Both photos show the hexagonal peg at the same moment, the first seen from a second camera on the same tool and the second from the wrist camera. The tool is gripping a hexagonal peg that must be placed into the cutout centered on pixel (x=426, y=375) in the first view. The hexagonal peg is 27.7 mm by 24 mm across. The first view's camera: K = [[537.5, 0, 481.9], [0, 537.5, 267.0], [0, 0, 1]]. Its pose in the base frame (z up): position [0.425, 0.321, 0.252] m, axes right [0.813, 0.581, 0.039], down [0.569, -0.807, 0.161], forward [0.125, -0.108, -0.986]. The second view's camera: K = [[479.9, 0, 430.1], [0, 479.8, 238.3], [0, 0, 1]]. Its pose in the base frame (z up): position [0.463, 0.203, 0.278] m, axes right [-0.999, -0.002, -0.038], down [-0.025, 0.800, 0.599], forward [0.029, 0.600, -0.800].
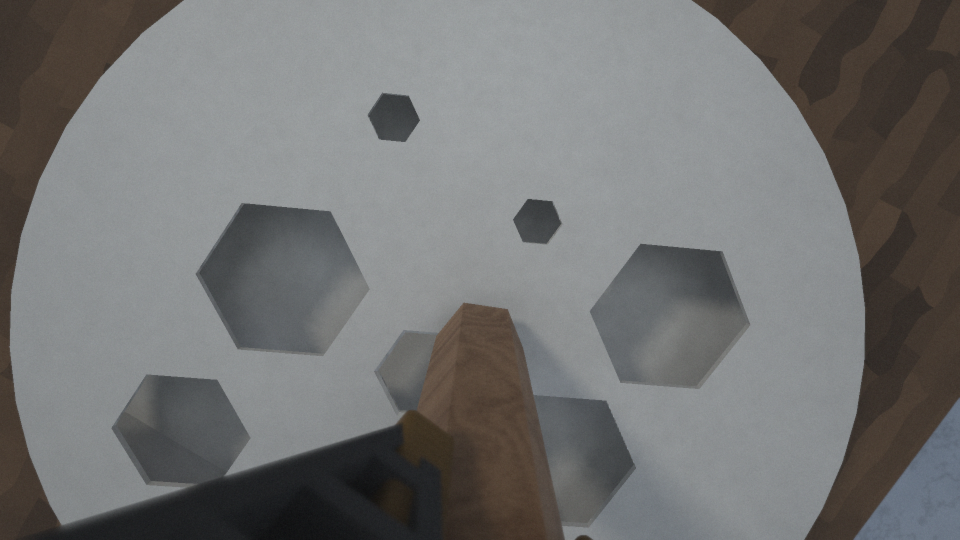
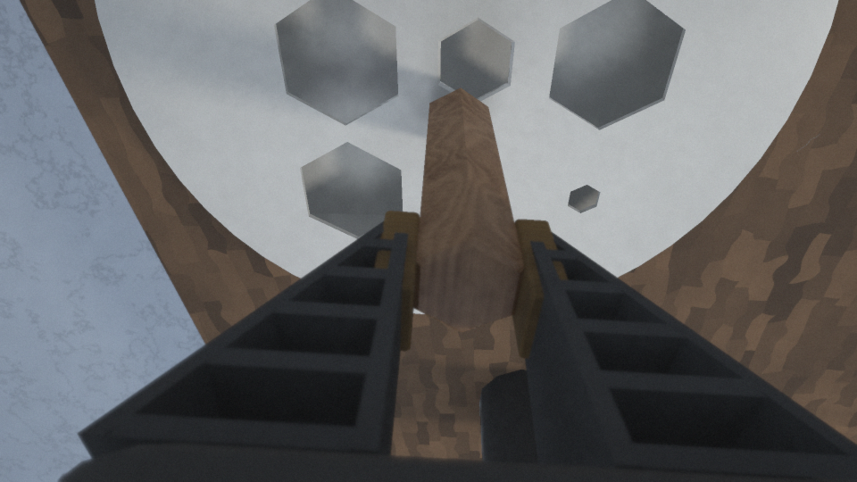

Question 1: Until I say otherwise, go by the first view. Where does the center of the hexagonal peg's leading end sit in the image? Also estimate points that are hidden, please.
[479, 341]
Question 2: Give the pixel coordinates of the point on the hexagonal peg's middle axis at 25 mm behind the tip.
[479, 371]
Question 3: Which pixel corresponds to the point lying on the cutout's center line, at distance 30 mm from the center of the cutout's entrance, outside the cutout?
[419, 414]
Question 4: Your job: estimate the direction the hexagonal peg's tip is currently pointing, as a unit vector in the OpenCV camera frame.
[0.00, -0.20, 0.98]
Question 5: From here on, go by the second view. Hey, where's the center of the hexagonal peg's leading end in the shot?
[457, 120]
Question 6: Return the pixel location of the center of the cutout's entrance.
[475, 63]
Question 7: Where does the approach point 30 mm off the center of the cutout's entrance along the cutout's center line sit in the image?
[478, 90]
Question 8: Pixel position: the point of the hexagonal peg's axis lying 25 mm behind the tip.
[458, 143]
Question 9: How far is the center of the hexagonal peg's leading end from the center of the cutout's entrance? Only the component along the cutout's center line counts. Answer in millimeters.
6.4 mm
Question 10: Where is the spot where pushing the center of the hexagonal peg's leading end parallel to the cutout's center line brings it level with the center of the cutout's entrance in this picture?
[457, 114]
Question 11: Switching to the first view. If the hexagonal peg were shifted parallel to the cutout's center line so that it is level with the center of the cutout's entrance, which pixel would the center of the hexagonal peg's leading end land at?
[479, 335]
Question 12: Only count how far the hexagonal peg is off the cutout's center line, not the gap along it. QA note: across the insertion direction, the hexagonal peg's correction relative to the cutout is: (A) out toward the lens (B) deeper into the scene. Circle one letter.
B
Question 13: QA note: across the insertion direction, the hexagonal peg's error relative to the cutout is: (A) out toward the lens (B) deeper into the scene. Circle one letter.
A
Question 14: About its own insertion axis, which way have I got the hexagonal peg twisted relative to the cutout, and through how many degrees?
Clockwise, through 3 degrees.
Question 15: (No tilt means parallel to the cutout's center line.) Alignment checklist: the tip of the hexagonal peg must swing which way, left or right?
left
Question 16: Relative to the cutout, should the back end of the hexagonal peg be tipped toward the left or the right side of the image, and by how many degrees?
Toward the right side, 2 degrees
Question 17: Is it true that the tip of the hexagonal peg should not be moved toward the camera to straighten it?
Yes
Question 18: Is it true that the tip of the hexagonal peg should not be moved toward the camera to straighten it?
Yes
